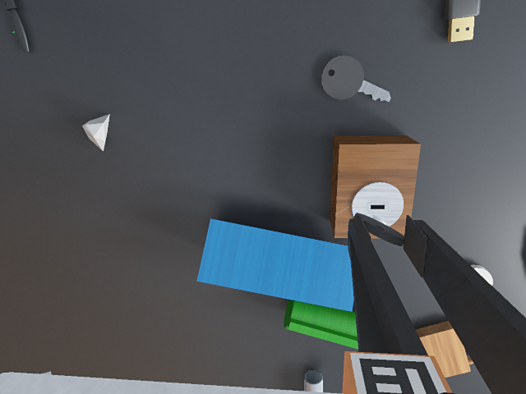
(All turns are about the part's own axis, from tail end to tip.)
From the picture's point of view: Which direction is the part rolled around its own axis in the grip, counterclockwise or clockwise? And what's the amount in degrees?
clockwise, 25 deg
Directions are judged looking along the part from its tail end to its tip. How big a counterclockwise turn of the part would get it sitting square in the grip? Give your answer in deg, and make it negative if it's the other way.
25
